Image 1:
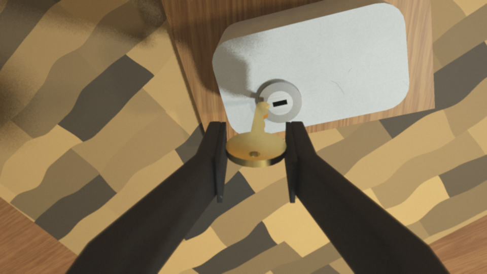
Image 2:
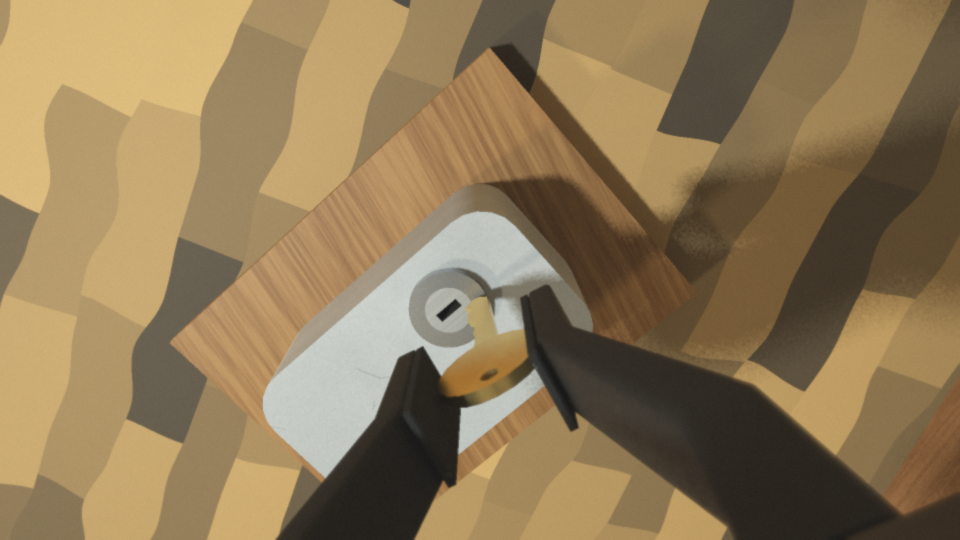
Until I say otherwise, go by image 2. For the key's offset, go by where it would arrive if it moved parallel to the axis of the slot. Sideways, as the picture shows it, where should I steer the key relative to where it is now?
Further left
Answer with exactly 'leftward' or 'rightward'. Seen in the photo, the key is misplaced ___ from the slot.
rightward
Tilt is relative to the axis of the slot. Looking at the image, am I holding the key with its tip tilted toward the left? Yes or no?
Yes
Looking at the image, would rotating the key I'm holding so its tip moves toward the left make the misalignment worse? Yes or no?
Yes
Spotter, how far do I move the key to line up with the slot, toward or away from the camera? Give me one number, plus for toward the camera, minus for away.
-3.2 mm
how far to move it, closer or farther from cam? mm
farther, 3.2 mm
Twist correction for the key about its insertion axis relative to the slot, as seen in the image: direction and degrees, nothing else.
counterclockwise 13°
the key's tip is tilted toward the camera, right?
no
